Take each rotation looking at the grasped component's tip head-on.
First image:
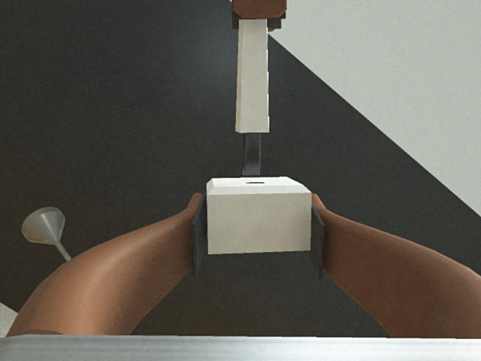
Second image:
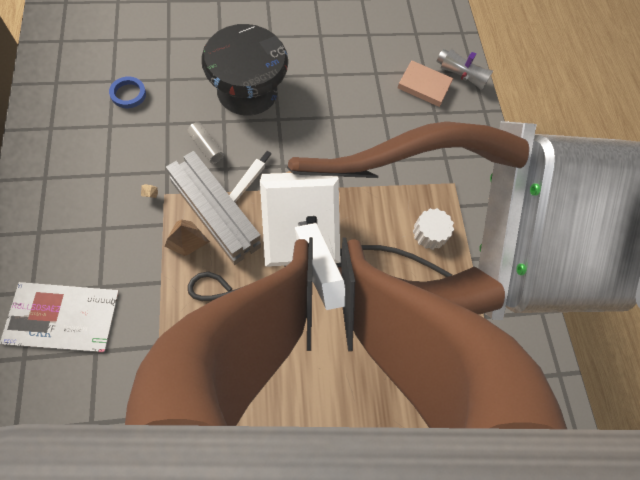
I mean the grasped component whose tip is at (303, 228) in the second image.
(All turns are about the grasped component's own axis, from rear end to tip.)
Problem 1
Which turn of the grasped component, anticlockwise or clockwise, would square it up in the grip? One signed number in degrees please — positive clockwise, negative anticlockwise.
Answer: -10
